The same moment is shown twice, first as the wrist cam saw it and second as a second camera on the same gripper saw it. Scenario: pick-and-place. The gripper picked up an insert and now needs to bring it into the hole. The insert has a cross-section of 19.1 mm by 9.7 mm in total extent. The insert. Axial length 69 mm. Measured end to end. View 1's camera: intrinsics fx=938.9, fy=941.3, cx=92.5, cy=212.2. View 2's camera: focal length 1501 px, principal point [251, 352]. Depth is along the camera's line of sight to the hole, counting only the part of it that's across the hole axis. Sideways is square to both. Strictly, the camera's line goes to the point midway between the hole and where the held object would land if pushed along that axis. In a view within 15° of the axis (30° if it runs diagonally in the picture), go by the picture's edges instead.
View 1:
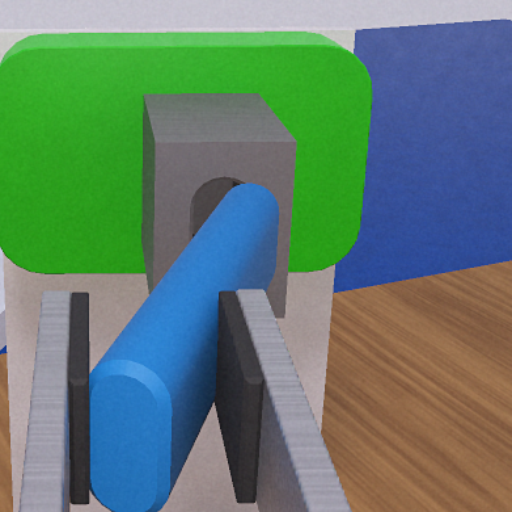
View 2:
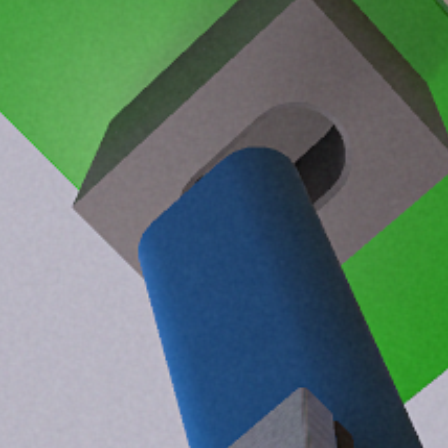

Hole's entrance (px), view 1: [222, 233]
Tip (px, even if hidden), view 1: [250, 235]
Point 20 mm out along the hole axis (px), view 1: [238, 277]
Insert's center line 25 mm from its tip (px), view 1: [217, 290]
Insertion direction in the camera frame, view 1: [0.00, -0.33, 0.94]
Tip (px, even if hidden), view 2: [216, 212]
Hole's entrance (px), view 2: [264, 185]
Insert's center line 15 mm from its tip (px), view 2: [246, 296]
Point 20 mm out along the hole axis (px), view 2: [261, 243]
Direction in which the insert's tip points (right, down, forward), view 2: [-0.21, -0.60, 0.77]
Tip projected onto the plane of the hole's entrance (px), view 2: [220, 185]
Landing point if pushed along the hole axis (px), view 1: [241, 215]

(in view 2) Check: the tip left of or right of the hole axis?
Left

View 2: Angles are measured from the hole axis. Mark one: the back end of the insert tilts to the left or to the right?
right

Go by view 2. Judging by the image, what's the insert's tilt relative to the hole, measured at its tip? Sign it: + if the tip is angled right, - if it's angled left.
-14°

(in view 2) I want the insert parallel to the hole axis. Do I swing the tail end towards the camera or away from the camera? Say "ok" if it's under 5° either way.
Towards

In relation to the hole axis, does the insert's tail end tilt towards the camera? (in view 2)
No

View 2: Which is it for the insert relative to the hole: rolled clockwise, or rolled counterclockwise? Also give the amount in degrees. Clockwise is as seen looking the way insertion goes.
0°

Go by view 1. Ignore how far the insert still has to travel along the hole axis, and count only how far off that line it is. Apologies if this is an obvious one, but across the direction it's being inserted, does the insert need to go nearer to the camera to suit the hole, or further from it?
further

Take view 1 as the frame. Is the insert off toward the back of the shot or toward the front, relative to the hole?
Toward the front

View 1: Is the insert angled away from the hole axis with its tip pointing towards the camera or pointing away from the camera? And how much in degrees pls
9° away
